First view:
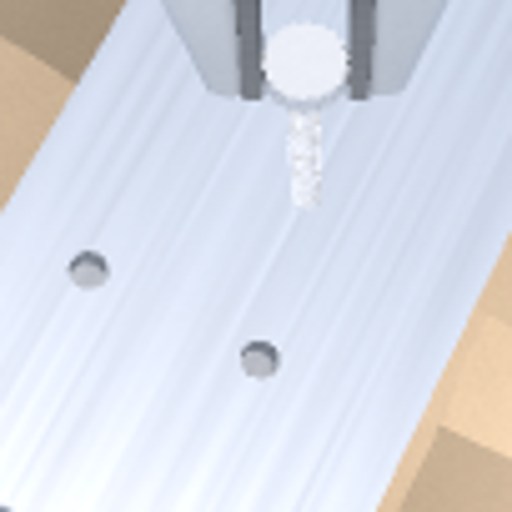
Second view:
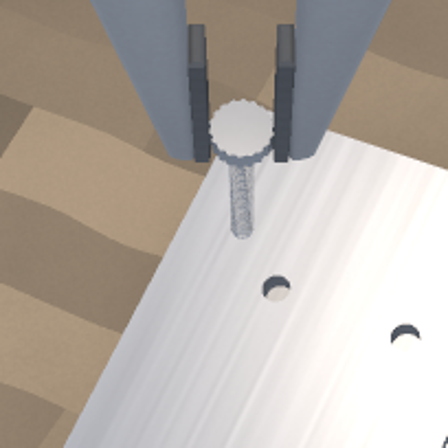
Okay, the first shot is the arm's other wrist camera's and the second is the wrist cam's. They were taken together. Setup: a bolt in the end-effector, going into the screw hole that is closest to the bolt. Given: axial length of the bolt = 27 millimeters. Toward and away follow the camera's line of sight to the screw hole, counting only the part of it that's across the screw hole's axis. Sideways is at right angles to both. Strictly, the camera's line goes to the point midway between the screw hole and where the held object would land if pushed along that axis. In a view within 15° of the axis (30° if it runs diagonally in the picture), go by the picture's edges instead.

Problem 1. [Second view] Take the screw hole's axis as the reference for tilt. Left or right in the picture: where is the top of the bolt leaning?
Right

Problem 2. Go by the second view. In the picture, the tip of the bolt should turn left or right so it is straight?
right

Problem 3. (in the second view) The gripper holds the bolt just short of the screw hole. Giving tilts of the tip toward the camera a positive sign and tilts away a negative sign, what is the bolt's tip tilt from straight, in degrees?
-5°

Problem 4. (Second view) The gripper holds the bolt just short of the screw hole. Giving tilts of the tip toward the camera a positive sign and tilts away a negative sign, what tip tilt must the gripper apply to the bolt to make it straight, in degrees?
+5°

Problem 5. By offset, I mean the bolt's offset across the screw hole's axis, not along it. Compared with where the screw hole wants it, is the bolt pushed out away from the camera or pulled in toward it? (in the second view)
Pulled in
